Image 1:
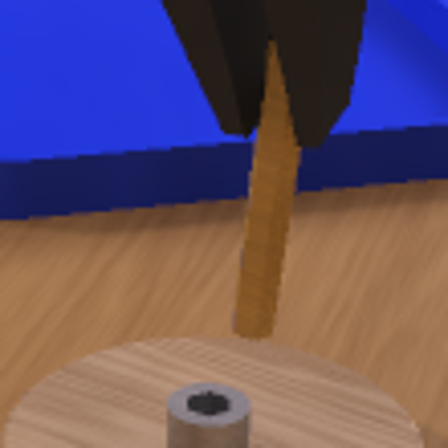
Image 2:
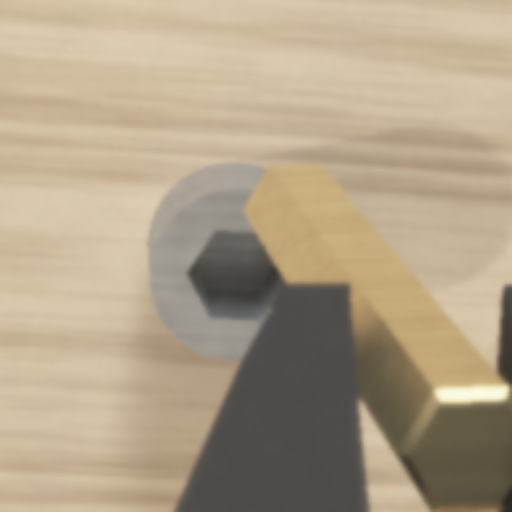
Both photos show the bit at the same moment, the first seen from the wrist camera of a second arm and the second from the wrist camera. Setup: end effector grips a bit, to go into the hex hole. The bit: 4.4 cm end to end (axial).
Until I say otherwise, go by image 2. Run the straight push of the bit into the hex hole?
Not yet. Swing the bit's tail end 5.2 degrees left, pivoting on its leading end. Twist it 3.8 degrees clockwise, as seen from its tail end. Shift the bit 3 mm left and 6 mm down in the image. Then push it straight in.
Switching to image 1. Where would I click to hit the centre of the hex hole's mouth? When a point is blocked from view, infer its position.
(209, 403)
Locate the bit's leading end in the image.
(251, 330)
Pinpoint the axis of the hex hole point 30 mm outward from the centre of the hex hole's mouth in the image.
(217, 195)
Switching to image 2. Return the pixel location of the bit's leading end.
(293, 207)
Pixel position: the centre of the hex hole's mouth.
(238, 275)
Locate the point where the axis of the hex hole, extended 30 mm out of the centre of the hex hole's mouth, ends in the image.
(270, 420)
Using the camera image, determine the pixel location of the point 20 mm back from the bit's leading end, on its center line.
(359, 298)
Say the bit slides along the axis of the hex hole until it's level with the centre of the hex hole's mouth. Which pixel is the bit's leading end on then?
(282, 176)
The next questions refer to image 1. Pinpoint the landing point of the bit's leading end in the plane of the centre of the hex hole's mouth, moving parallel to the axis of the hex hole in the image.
(248, 388)
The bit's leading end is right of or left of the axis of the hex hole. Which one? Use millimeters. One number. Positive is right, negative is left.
5
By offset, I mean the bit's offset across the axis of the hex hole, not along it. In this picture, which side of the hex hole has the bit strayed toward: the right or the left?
It has strayed toward the right.
